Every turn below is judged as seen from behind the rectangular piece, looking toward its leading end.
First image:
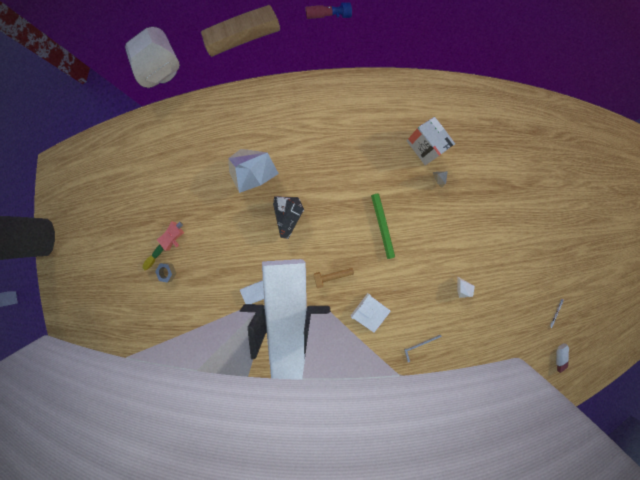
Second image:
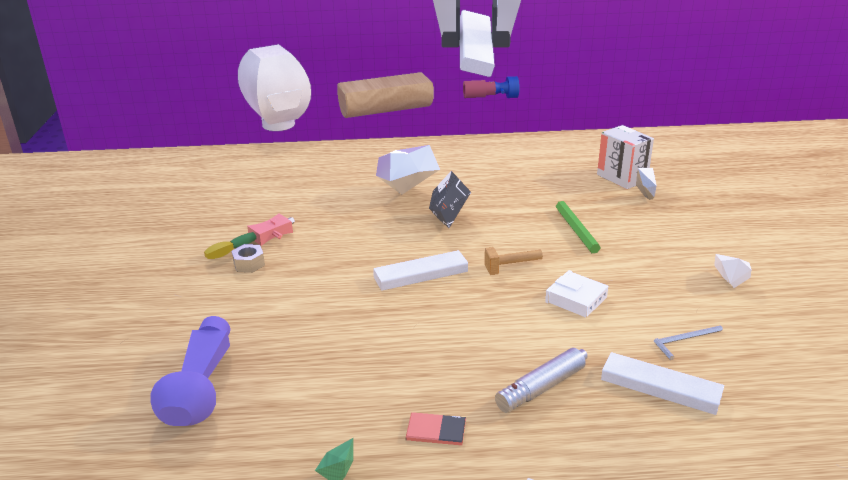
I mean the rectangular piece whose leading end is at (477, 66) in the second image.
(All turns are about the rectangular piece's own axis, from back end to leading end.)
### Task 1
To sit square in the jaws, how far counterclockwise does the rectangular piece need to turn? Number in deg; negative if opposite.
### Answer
-15

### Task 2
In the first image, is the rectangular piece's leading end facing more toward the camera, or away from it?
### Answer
Away

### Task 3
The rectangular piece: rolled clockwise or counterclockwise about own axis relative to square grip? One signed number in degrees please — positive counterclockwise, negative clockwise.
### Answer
15
